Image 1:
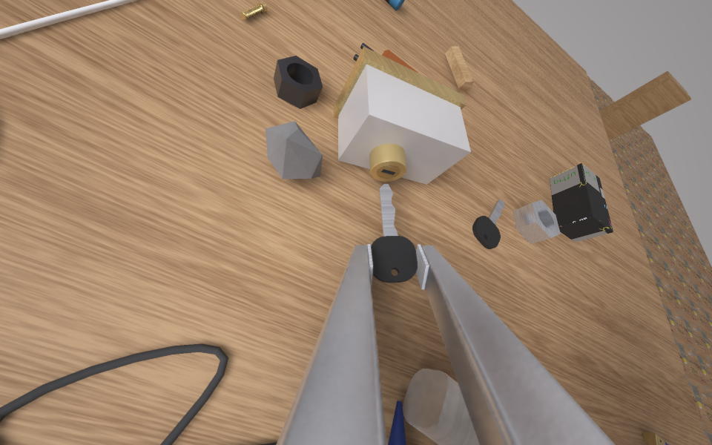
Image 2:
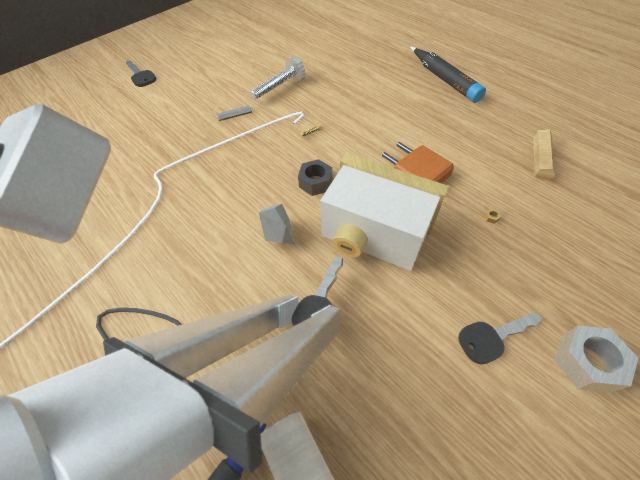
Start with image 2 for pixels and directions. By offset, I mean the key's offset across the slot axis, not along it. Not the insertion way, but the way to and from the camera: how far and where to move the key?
3.1 mm closer to the camera

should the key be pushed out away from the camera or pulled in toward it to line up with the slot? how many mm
pulled in toward the camera, 3.1 mm

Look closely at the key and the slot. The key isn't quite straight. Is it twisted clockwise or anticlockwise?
anticlockwise

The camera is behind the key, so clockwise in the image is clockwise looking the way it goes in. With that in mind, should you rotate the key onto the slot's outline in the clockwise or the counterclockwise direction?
Rotate it in the clockwise direction.

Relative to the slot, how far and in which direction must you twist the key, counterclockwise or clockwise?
Twist it 24° clockwise.
